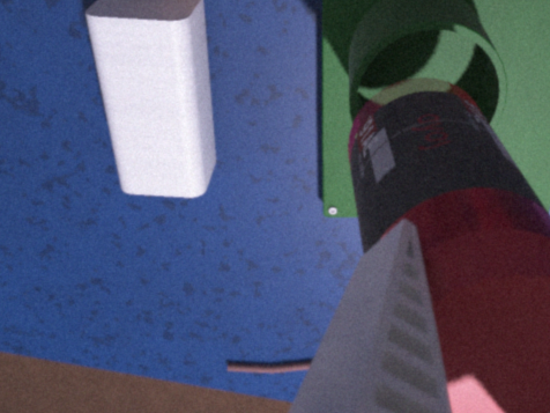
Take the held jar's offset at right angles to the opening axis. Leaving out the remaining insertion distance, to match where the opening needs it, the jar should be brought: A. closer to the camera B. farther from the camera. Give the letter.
A
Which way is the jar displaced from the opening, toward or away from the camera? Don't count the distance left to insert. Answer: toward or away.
away
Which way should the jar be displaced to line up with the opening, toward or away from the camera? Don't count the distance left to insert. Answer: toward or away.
toward
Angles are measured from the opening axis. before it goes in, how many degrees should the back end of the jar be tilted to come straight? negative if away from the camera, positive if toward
-2.3°
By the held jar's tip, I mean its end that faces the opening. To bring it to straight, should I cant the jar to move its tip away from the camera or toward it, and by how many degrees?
Tip toward the camera, 2.3°
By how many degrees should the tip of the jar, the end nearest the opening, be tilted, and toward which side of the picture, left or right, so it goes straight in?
4.6° to the right
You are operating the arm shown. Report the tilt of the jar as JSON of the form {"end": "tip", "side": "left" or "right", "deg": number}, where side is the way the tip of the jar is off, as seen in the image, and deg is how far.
{"end": "tip", "side": "left", "deg": 4.6}
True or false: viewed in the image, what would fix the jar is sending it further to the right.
True
